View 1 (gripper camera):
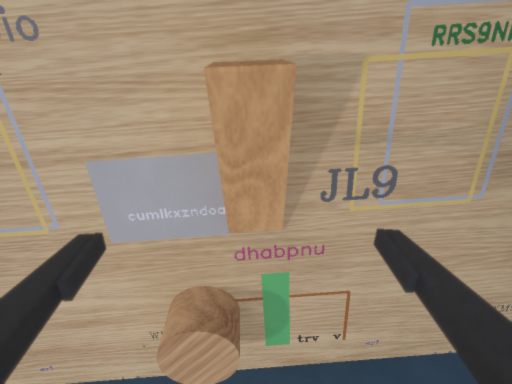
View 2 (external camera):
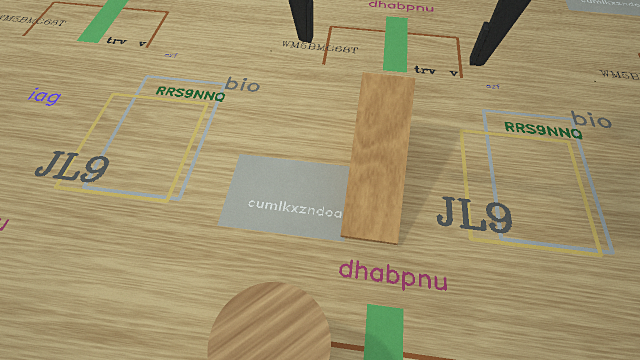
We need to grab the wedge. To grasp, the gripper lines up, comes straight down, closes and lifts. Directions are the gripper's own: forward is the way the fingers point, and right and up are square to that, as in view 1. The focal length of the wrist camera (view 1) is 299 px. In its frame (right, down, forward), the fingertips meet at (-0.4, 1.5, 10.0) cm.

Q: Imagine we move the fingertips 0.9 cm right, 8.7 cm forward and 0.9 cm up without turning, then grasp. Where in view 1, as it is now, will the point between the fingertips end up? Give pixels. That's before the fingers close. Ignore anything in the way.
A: (256, 138)

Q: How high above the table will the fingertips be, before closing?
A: 2.3 cm

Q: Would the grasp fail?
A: No.

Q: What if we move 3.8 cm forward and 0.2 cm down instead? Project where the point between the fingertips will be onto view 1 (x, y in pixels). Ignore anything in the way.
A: (242, 192)

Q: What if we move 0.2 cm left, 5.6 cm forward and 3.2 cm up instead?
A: (236, 108)
